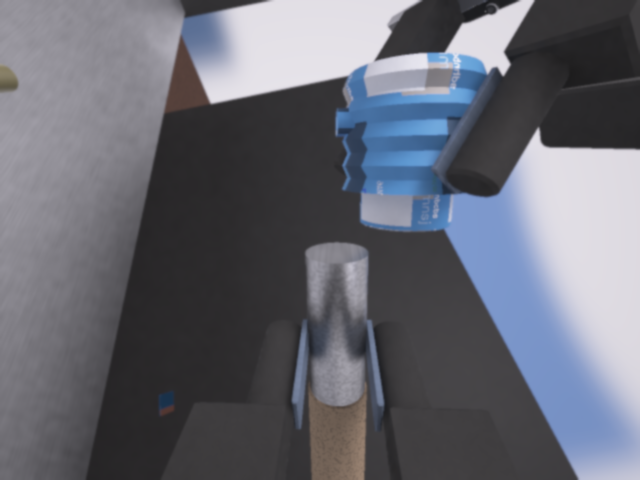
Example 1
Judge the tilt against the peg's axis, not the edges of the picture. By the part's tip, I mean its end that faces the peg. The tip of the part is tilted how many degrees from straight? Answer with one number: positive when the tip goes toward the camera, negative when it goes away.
+3°
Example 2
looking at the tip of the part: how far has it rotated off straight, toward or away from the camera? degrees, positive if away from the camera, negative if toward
-3°
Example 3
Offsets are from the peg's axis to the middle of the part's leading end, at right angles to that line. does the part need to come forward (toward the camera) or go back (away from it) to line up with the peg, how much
forward, 12.1 mm
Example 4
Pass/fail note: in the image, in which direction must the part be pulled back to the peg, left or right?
Left
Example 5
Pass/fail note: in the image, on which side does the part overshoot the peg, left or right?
Right
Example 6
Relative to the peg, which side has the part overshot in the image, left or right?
Right
